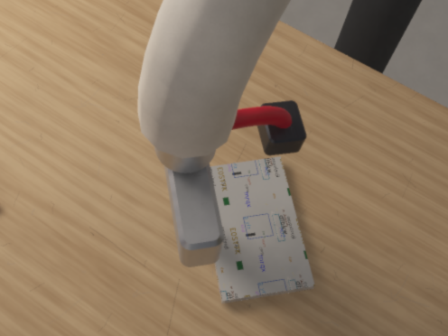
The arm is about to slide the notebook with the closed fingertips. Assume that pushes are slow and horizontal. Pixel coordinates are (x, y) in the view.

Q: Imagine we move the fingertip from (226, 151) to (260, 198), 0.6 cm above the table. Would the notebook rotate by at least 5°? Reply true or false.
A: true
